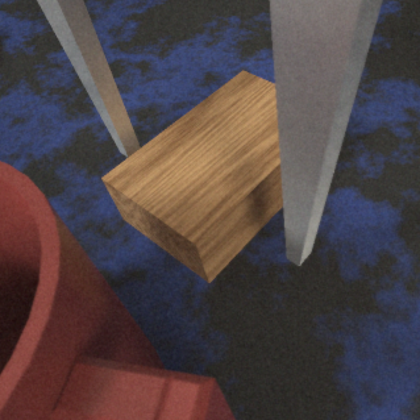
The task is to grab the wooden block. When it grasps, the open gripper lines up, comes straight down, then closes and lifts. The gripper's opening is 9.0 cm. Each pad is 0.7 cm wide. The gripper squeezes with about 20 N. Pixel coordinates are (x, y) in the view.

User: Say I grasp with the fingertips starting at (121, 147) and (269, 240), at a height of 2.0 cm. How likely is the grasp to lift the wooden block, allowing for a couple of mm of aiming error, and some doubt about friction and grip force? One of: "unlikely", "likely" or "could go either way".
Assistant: likely
